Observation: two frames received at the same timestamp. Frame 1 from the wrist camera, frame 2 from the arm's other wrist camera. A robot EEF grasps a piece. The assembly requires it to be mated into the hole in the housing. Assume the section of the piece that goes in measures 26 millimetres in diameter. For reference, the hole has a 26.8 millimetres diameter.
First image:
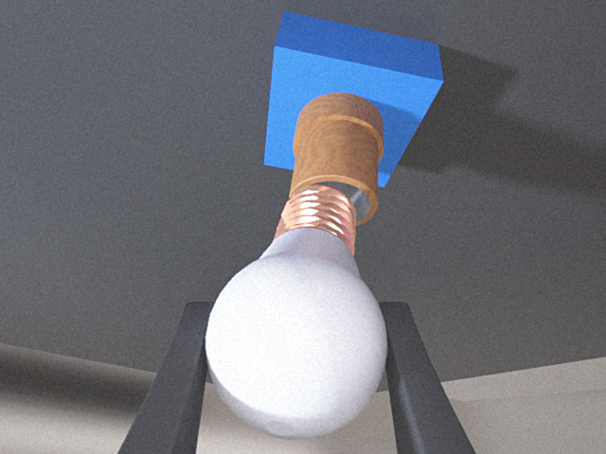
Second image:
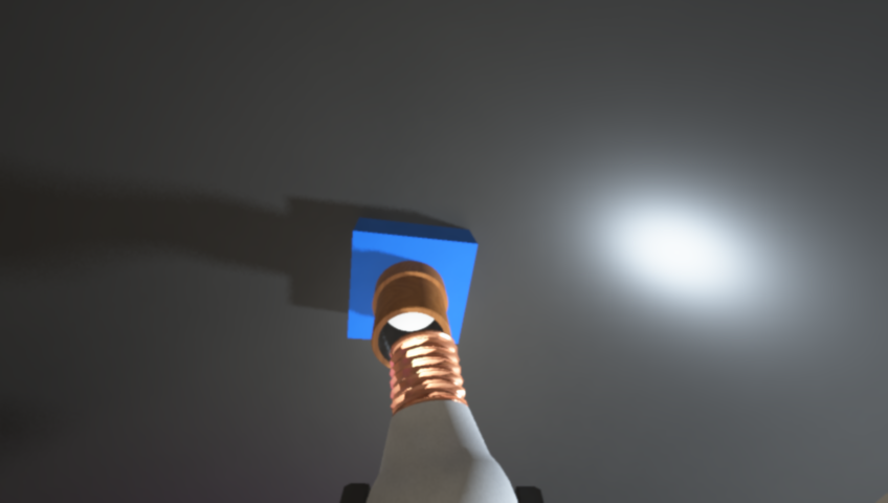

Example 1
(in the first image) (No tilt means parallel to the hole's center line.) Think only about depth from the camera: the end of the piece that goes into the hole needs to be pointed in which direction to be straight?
Toward the camera

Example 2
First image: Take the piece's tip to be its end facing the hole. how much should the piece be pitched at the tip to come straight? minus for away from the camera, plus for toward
+20°

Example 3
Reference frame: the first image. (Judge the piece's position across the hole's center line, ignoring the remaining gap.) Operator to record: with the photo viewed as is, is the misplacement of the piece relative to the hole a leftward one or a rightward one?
Leftward

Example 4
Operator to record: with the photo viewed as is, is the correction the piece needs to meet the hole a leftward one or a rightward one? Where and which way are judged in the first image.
Rightward

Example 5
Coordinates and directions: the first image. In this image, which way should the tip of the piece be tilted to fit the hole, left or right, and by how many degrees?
Left, 2 degrees

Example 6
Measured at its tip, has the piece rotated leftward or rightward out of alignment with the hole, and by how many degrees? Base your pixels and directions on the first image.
Rightward, 2°
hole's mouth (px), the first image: (332, 205)
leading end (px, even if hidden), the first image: (319, 214)
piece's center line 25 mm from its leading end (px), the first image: (311, 260)
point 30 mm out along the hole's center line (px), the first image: (326, 281)
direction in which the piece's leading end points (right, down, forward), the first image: [0.15, -0.60, 0.78]
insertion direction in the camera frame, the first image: [0.12, -0.85, 0.52]
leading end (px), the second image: (423, 347)
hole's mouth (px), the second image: (411, 341)
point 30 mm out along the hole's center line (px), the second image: (413, 402)
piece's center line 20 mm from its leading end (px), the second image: (428, 399)
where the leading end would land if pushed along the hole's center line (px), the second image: (422, 340)
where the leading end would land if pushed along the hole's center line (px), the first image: (320, 204)

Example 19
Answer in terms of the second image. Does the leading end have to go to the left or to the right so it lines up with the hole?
left
